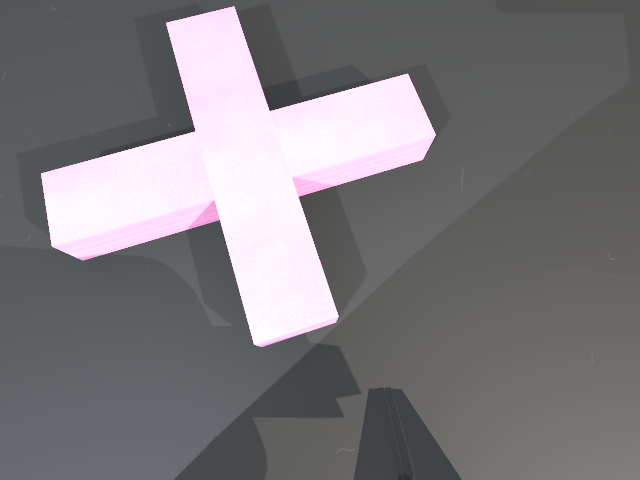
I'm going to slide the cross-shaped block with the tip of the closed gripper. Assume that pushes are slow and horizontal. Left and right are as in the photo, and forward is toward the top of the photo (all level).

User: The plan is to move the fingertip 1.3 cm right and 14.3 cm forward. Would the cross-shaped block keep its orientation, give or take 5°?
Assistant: No

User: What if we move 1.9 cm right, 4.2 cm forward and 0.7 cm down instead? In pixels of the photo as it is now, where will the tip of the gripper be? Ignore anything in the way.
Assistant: (426, 280)

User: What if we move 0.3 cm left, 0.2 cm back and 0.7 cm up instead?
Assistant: (376, 411)

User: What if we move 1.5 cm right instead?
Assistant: (430, 402)

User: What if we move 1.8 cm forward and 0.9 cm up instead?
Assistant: (385, 344)

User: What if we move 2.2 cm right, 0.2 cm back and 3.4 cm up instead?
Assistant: (495, 422)

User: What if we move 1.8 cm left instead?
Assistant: (328, 402)
